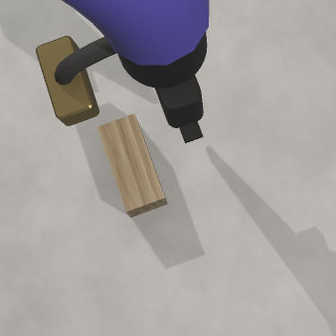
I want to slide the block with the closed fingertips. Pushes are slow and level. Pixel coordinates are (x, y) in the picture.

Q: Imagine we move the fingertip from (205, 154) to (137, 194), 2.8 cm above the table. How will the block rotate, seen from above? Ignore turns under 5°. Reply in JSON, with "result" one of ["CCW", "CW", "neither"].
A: {"result": "CW"}

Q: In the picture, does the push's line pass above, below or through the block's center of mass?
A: Below it

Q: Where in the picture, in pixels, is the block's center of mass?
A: (132, 166)

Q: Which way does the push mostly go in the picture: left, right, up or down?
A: left
